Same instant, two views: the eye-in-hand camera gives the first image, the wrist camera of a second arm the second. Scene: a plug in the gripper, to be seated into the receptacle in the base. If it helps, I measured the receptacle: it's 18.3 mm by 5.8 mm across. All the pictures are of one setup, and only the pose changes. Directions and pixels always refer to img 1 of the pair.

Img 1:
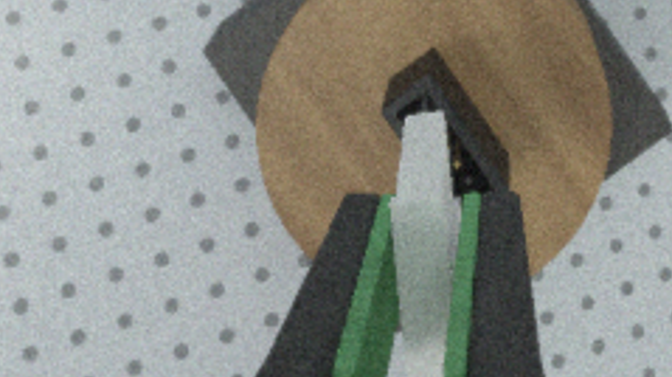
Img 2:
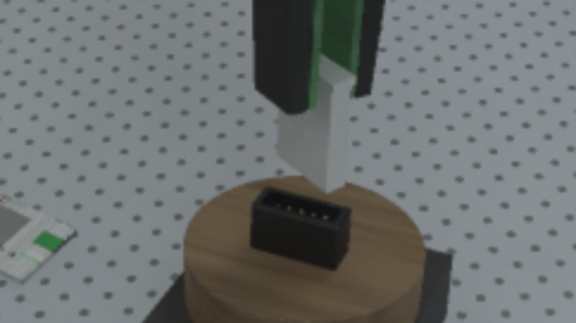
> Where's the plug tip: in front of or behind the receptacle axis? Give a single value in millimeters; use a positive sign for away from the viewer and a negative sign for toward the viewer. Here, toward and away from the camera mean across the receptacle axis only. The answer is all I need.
-1
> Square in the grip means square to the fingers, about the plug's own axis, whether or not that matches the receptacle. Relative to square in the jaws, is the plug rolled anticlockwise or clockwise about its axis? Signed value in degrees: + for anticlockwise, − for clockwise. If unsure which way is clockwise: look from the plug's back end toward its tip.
6
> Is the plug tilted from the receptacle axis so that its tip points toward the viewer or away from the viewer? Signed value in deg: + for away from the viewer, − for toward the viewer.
2
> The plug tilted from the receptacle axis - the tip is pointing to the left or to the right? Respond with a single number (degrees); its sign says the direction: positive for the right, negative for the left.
-2
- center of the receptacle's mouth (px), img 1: (445, 152)

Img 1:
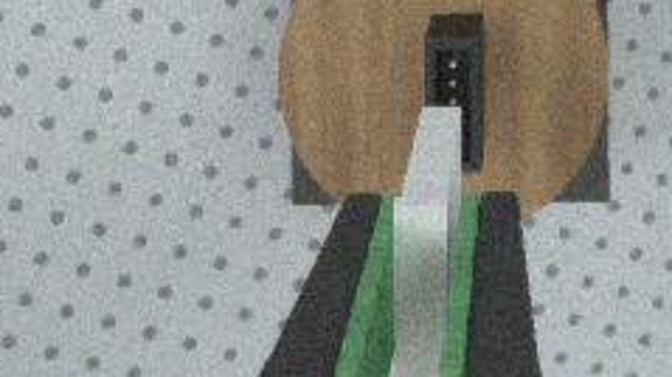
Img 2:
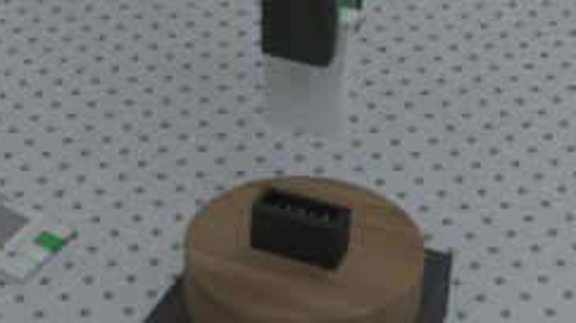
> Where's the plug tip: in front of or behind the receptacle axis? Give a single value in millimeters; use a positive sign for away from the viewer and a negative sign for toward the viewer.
0
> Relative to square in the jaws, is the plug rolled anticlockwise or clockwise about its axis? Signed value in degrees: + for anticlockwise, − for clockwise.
0
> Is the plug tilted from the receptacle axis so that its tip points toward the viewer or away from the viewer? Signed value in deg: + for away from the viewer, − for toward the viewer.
0
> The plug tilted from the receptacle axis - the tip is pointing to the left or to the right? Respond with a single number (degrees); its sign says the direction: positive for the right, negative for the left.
0
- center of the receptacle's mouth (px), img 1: (452, 106)

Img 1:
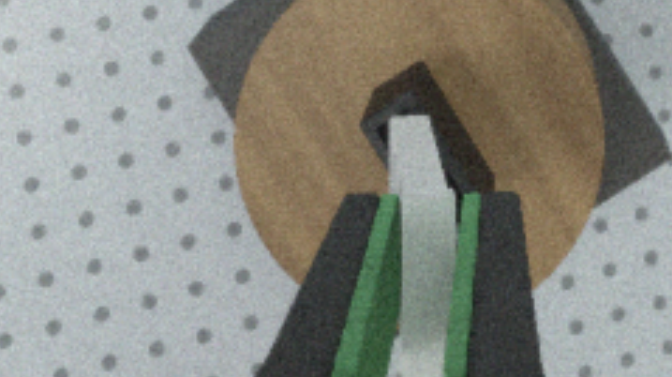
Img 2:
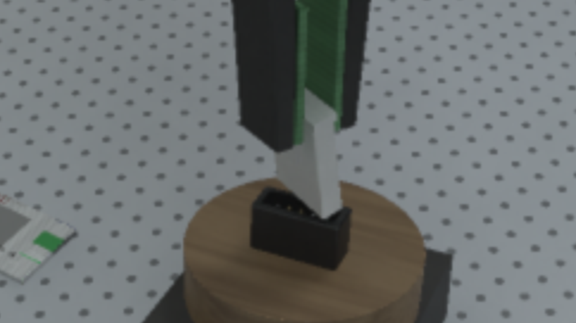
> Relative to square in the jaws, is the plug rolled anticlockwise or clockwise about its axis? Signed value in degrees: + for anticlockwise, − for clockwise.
0
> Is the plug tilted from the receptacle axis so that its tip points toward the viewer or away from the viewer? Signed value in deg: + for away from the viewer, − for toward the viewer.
6
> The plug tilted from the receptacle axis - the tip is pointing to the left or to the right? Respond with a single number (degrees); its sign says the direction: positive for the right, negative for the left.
-10
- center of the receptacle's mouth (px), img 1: (425, 172)

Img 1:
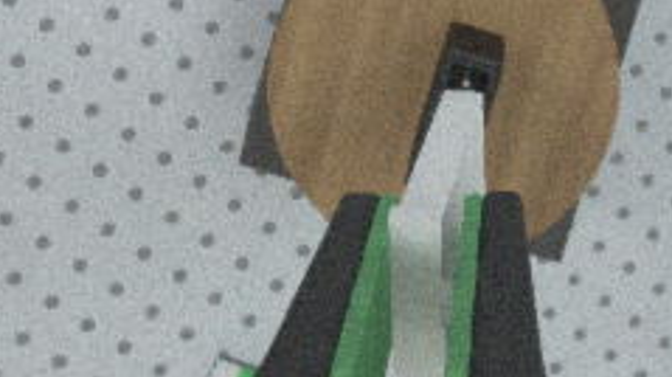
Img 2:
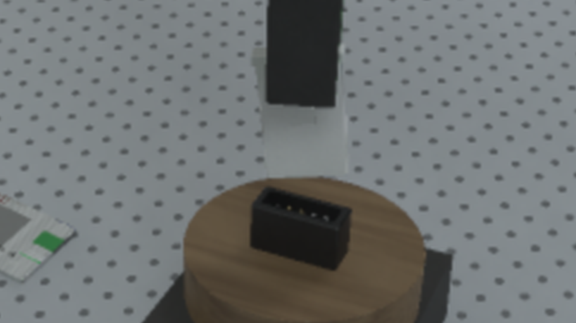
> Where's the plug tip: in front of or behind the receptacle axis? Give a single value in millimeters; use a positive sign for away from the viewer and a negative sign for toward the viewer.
-1
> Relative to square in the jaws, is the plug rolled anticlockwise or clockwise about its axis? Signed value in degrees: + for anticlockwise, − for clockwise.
0
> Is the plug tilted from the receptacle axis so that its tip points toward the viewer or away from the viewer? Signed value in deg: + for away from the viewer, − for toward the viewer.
-8
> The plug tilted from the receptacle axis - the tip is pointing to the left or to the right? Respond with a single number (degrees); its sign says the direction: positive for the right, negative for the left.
7
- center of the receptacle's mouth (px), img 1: (454, 125)
